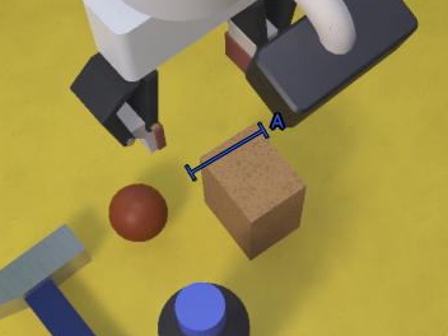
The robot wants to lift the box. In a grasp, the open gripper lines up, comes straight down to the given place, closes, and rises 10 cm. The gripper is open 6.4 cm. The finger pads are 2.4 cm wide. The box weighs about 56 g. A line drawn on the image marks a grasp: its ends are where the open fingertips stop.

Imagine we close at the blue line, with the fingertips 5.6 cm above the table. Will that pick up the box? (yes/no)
yes
